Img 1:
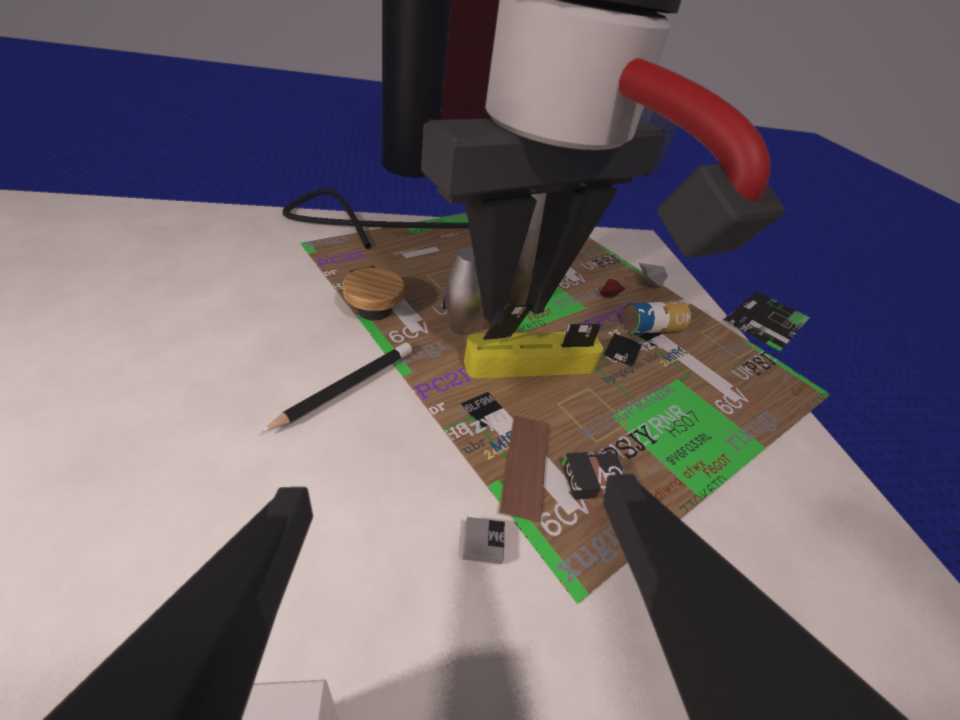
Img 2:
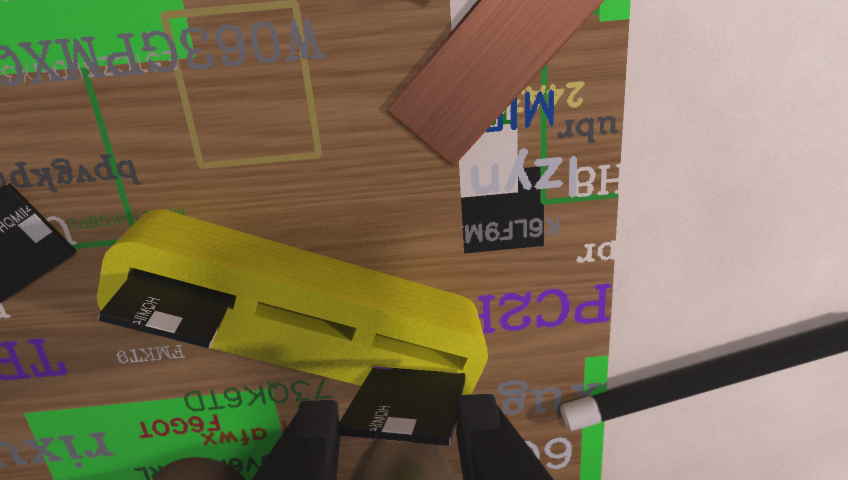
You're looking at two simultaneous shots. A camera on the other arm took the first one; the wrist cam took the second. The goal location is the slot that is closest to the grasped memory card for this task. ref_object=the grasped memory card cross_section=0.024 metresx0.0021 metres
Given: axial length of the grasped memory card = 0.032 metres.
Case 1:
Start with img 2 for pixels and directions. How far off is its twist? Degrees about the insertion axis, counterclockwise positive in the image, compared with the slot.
+20.0
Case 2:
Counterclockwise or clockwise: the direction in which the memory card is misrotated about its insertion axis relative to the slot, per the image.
counterclockwise
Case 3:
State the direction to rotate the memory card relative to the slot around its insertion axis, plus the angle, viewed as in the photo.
clockwise, 20.0°
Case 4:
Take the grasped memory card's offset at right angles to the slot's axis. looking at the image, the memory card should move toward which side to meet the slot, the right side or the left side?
the right side
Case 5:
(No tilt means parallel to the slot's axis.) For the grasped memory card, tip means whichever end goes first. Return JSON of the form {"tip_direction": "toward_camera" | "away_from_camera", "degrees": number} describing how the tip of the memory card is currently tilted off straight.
{"tip_direction": "away_from_camera", "degrees": 14.3}
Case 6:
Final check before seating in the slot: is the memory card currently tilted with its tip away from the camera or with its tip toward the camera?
It is tilted with its tip 14.3° away from the camera.
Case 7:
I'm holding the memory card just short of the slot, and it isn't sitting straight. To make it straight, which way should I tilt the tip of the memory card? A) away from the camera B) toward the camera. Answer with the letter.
B
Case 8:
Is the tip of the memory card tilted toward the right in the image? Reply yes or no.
yes
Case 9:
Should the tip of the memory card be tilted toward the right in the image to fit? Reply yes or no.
no
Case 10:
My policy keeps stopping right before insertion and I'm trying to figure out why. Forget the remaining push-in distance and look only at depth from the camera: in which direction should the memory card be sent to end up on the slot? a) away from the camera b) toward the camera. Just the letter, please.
b
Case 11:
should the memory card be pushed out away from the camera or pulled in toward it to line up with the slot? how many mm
pulled in toward the camera, 1 mm
